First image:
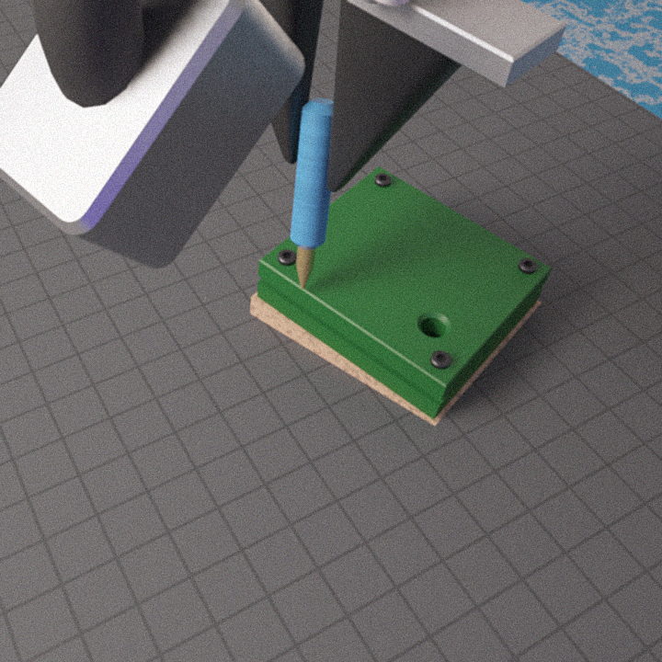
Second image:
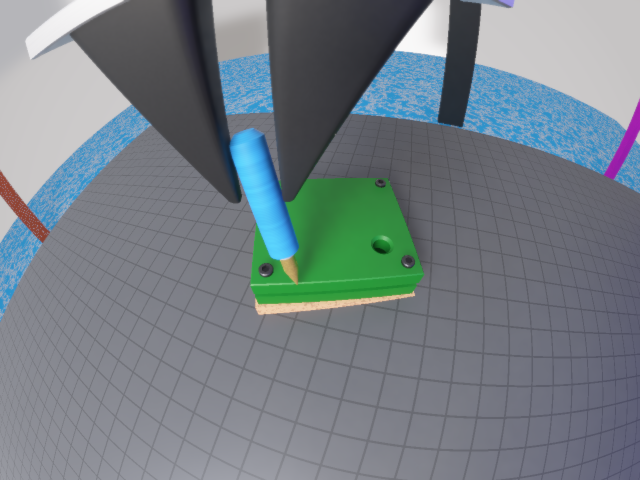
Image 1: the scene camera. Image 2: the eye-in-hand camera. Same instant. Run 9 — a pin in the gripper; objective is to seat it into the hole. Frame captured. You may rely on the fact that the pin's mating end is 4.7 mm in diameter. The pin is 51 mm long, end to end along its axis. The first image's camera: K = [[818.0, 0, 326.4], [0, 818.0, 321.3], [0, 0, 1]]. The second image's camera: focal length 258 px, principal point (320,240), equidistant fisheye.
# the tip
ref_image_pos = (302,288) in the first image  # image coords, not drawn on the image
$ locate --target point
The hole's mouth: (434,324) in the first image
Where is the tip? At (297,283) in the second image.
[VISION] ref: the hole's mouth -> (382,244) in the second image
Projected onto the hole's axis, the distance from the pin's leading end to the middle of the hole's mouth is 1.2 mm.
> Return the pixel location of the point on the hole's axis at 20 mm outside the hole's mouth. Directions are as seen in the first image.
(450,274)
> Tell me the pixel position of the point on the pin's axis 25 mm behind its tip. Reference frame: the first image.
(311,201)
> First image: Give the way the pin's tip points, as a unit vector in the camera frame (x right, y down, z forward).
[-0.11, 0.86, 0.50]
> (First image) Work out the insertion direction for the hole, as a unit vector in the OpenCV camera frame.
[-0.10, 0.63, 0.77]
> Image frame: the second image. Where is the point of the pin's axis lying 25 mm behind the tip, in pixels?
(273,220)
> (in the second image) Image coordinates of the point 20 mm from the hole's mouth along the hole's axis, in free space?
(394,207)
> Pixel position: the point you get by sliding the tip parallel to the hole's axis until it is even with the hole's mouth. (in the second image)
(297,285)
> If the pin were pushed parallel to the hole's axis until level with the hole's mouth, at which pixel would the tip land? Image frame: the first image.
(302,291)
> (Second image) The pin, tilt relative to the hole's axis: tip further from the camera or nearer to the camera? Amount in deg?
Nearer, 13 degrees
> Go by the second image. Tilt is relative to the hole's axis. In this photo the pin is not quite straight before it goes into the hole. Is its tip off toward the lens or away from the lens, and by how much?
Toward the lens, 13°
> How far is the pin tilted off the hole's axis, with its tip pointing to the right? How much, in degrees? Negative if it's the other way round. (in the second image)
16
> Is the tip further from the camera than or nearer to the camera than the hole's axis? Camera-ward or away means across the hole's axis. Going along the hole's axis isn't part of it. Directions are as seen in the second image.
Nearer
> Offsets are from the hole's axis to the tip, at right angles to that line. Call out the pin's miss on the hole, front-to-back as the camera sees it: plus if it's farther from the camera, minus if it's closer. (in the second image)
-23.5 mm
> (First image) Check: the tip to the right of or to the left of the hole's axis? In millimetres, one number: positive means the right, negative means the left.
-36.3
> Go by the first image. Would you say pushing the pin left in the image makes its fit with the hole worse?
Yes
